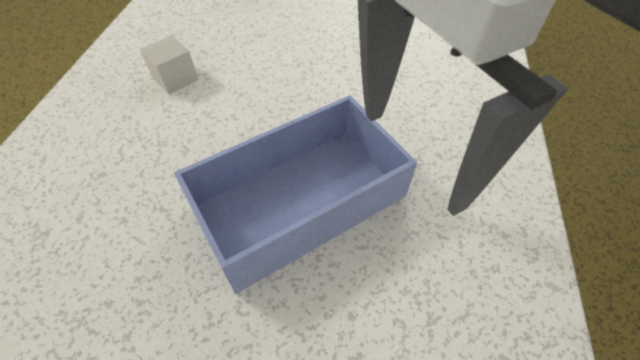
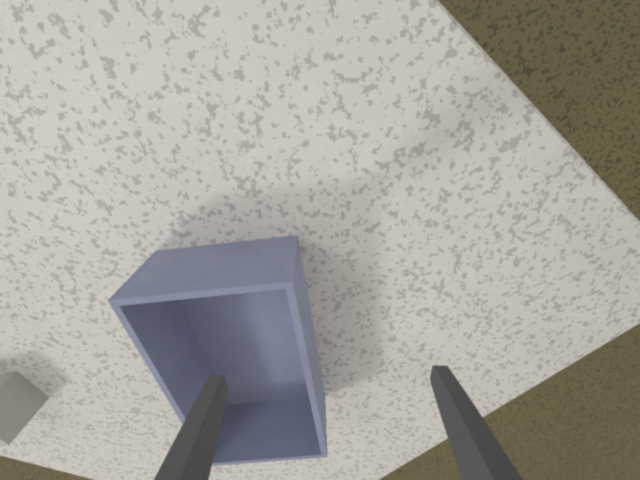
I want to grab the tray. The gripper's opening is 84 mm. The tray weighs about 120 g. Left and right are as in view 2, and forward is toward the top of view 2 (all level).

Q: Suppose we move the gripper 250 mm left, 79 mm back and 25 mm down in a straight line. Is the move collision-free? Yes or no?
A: Yes
